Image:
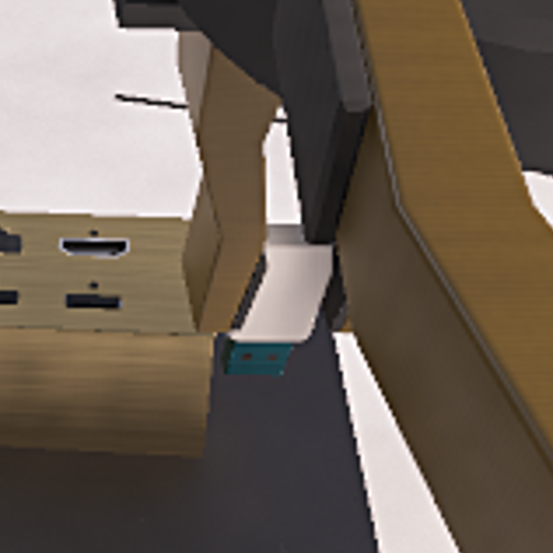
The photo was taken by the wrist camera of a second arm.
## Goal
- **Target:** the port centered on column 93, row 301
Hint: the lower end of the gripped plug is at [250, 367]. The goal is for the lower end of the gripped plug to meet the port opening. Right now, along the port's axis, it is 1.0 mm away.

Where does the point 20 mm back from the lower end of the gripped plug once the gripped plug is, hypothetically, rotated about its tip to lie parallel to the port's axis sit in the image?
[259, 289]
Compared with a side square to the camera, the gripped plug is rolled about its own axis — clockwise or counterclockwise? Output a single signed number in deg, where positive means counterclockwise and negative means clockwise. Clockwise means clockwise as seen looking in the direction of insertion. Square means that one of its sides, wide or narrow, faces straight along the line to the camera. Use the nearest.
27.1
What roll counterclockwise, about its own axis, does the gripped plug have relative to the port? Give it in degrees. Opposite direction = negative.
9.6
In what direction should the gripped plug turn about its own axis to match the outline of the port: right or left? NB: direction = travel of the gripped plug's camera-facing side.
left
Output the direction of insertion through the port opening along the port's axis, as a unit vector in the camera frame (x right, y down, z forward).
[0.01, 0.87, 0.50]
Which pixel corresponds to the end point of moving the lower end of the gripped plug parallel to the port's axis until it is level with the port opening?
[250, 371]
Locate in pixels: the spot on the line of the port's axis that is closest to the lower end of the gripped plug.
[93, 297]
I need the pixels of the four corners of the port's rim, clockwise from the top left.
[65, 293], [121, 295], [121, 309], [65, 307]
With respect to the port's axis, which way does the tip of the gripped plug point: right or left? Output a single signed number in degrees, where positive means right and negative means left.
-7.7
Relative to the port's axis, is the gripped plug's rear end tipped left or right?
right
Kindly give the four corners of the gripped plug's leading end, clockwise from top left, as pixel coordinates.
[219, 358], [276, 358], [281, 376], [224, 375]
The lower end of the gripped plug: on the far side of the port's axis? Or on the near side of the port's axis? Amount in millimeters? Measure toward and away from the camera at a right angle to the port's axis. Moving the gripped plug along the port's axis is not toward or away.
17 mm to the near side
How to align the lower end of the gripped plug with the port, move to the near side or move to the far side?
far side
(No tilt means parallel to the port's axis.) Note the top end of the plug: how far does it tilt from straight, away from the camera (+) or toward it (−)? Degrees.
-6.7°
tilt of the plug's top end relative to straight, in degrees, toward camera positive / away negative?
+6.7°
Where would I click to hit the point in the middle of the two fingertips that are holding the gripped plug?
[274, 295]
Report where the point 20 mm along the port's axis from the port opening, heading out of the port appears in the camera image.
[96, 226]
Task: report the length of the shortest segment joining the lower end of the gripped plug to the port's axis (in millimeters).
38
